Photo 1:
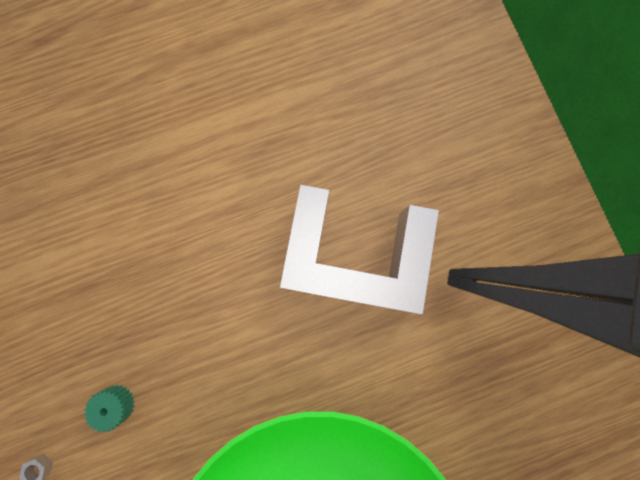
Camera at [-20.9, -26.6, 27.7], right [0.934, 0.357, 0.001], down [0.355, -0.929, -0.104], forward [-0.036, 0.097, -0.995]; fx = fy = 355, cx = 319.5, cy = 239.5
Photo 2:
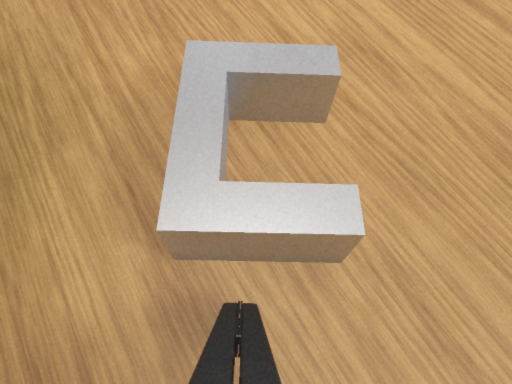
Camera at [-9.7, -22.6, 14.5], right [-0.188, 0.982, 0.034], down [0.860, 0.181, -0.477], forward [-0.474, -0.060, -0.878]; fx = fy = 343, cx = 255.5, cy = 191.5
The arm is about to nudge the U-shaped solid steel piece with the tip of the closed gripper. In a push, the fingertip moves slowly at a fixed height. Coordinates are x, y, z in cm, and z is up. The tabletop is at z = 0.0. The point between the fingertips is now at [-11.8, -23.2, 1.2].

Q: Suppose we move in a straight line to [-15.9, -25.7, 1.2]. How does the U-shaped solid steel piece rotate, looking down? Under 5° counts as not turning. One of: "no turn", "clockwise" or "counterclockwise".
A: clockwise
